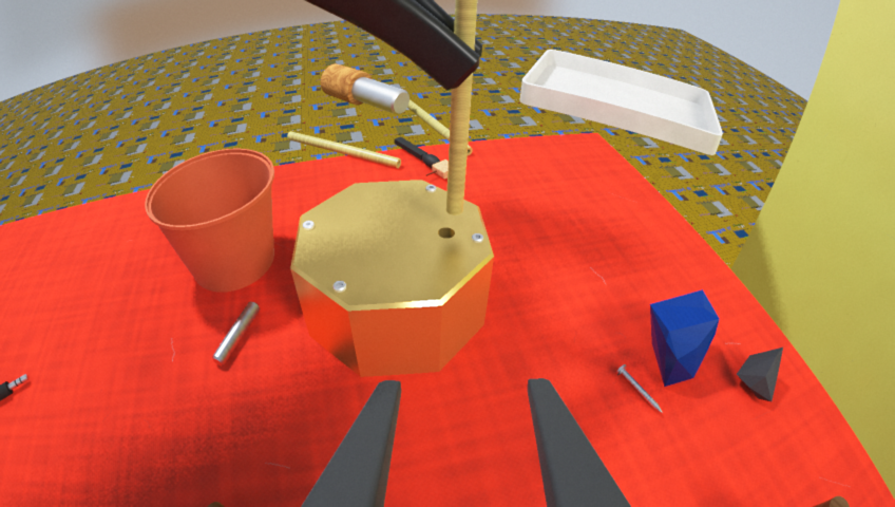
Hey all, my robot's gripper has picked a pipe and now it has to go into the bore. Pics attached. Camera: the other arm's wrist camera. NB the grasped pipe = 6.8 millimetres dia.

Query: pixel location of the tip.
(454, 210)

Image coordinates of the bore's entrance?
(446, 232)

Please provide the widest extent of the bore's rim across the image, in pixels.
17

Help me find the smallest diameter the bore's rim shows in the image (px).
11

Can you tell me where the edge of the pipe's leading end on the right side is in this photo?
(463, 210)

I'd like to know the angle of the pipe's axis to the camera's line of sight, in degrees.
54

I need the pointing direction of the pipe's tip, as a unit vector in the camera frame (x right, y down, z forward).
[-0.04, 0.74, 0.67]

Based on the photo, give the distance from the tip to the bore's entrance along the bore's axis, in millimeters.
10

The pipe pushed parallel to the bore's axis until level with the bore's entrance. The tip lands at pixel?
(453, 229)

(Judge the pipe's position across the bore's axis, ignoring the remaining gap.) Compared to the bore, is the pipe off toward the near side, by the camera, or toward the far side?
Toward the far side, 3 mm.

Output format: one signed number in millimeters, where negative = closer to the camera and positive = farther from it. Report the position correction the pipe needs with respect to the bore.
-3

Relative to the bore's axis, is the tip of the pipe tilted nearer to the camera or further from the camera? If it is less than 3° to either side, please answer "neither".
neither

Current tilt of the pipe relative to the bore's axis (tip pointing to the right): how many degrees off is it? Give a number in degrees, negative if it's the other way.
0

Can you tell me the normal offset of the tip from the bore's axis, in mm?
4
